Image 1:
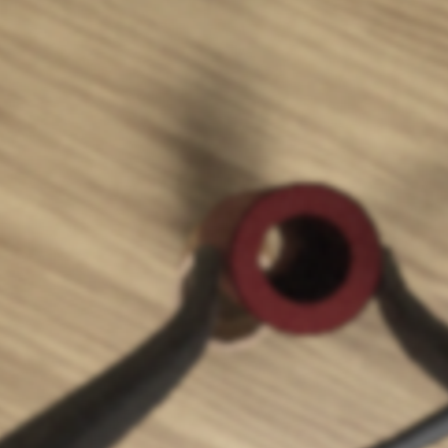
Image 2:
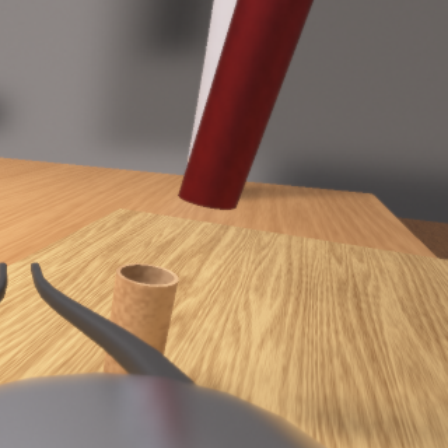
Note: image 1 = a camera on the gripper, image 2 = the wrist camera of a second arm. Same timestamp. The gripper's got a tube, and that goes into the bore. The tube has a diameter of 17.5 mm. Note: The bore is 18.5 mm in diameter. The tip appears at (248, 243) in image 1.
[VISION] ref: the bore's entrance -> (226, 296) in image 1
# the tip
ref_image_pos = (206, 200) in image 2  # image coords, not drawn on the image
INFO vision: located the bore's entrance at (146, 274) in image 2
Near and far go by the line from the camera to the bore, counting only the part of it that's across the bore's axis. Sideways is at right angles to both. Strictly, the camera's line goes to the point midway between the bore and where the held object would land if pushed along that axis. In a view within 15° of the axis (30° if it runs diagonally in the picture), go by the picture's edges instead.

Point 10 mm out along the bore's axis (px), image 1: (226, 305)
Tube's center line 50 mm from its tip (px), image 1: (281, 252)
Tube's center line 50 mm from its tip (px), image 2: (267, 21)
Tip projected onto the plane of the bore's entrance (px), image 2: (189, 281)
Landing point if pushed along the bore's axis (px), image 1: (247, 225)
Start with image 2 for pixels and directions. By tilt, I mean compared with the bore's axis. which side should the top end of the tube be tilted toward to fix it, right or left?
left
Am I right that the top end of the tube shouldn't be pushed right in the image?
Yes
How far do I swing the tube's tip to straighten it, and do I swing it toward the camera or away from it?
3°, toward the camera
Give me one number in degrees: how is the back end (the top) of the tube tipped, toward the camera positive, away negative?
+3°
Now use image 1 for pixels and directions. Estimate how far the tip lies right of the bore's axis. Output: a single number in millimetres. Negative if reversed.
+4.0
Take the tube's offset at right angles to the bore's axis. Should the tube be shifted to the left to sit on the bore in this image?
Yes
